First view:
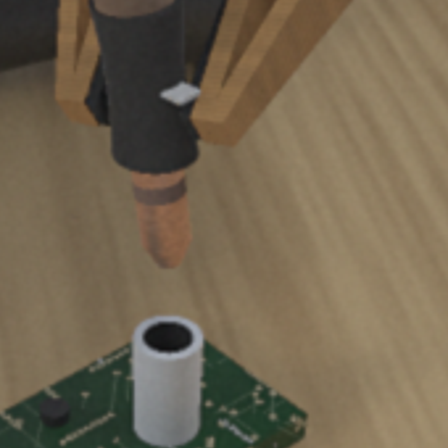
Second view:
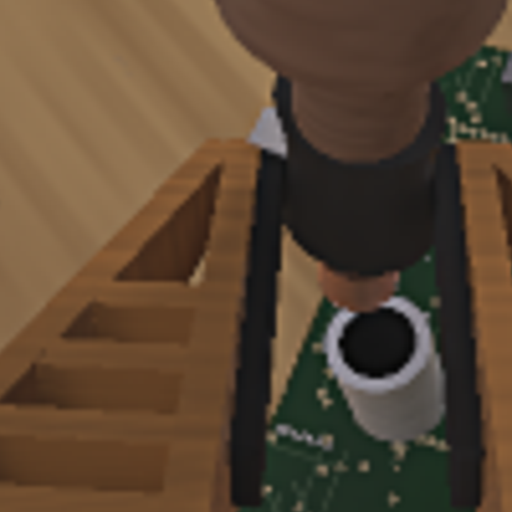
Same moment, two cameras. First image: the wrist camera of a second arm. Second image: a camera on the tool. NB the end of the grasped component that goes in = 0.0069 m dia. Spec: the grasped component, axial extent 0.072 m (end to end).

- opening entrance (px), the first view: (168, 337)
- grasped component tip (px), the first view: (169, 261)
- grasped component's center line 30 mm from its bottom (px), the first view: (140, 35)
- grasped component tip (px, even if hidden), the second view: (358, 291)
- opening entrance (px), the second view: (377, 342)
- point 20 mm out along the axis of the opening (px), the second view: (346, 260)
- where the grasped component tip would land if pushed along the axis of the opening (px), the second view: (377, 341)
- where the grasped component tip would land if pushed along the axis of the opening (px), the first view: (167, 337)
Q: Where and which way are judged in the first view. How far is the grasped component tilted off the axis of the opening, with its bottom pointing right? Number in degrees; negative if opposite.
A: 8
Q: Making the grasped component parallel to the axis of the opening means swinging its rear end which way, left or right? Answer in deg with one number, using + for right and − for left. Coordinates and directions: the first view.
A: 8
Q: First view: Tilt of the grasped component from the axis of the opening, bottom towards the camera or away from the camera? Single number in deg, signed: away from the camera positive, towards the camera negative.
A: -3
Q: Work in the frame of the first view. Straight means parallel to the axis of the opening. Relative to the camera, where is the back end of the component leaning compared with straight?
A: Away from the camera
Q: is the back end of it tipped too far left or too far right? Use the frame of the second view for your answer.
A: right
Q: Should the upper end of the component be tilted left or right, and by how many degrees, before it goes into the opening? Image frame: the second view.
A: Left, 8 degrees
